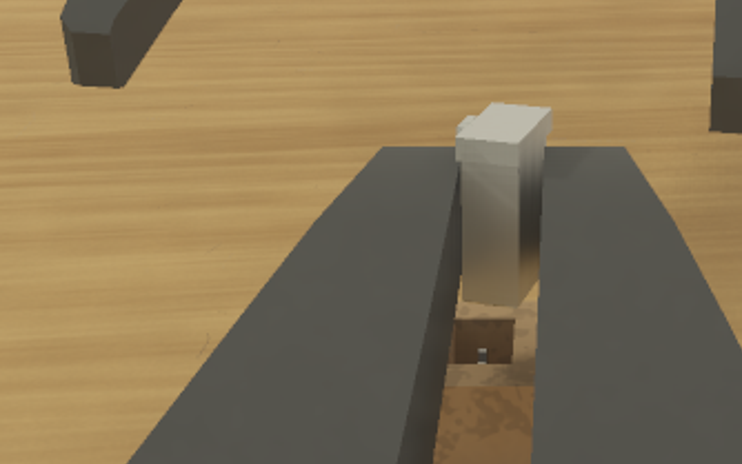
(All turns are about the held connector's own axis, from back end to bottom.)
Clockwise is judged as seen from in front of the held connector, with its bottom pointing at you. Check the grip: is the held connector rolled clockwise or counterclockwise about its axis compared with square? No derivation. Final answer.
Counterclockwise
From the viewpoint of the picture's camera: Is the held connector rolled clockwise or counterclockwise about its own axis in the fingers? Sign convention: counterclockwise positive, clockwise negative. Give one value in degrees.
-16
